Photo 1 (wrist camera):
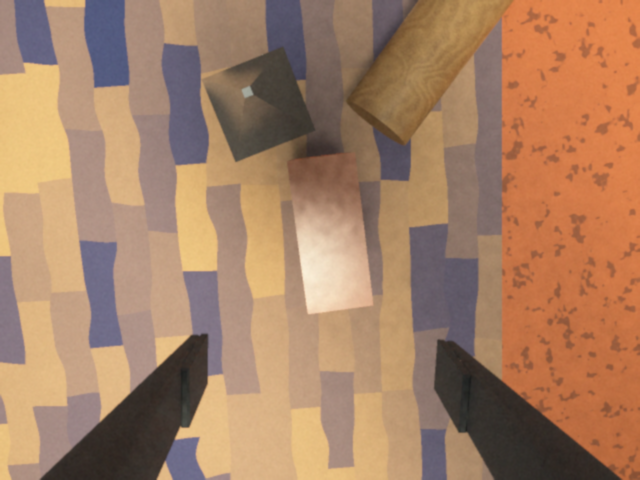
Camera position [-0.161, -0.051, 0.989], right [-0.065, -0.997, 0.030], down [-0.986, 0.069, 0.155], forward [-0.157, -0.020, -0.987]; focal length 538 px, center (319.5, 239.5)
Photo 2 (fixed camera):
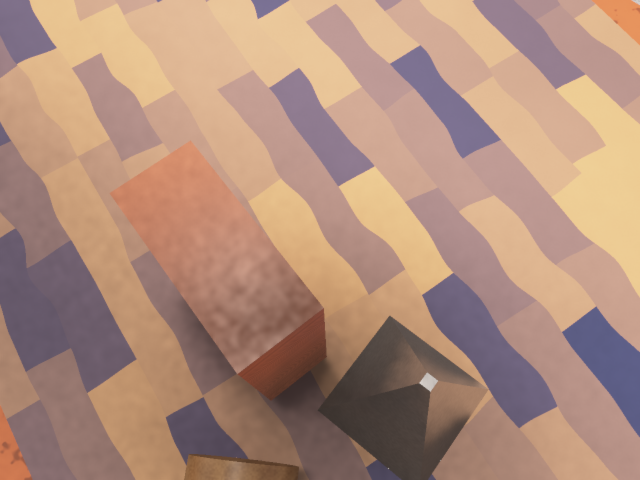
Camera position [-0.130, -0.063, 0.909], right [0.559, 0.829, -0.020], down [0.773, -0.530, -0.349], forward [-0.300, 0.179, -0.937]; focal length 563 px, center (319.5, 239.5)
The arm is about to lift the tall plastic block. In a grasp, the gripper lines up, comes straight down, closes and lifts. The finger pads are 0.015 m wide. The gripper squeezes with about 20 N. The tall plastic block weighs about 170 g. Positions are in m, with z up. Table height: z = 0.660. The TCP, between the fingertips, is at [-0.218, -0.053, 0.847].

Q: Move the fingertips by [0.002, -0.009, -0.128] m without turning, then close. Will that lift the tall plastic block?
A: Yes

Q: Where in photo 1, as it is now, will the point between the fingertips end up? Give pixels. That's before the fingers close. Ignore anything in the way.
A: [331, 262]

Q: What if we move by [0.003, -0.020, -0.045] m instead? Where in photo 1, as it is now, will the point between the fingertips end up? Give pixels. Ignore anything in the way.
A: [372, 303]

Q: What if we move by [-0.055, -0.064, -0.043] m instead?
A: [499, 445]

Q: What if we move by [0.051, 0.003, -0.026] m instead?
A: [297, 174]
